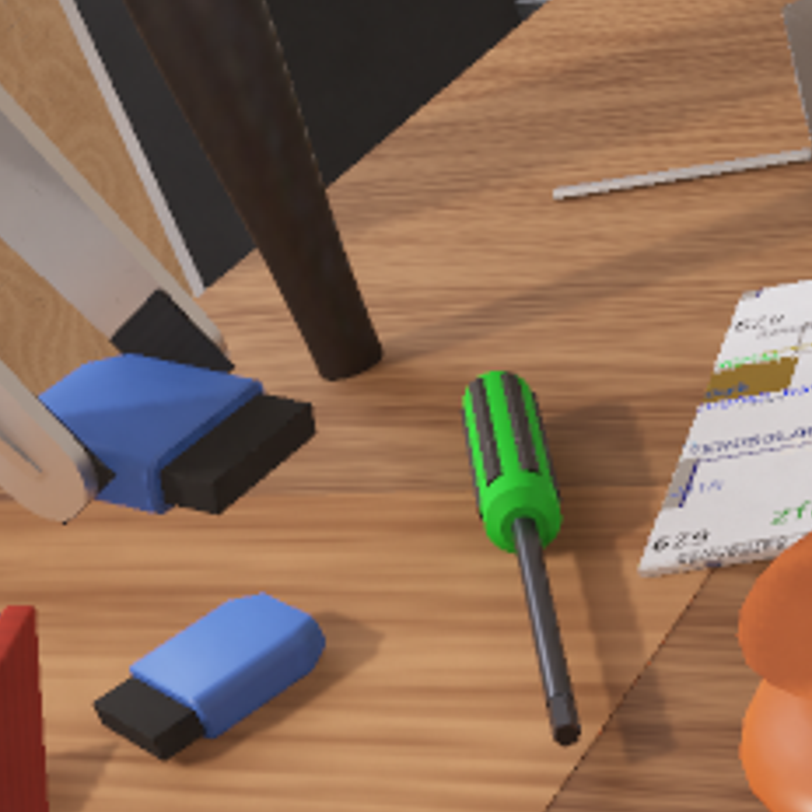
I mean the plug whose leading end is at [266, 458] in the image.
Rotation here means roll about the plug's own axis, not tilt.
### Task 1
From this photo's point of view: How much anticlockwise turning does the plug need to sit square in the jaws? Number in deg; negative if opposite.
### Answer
5

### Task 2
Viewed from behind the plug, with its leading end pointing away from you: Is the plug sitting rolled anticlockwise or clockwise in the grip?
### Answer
anticlockwise

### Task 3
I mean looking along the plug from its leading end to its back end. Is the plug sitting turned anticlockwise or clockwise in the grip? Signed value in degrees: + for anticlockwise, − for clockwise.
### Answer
-5

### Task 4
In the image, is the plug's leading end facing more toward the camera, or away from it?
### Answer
toward
